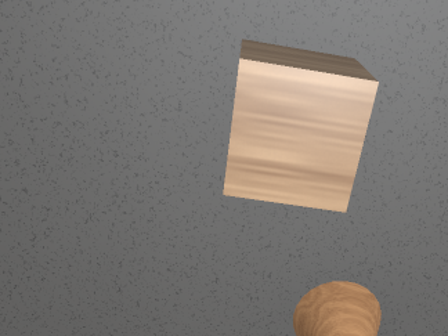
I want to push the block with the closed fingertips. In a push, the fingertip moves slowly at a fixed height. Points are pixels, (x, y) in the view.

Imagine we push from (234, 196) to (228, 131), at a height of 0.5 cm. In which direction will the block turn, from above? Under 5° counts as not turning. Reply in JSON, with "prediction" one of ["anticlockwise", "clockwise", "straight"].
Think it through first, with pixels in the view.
In the view, it goes mostly up.
The center of mass is at (292, 122). Projected to the push's height, it's at (289, 110).
The push's line passes left of the center of mass.
Pushing up, left of the center of mass, turns it clockwise.
Answer: {"prediction": "clockwise"}
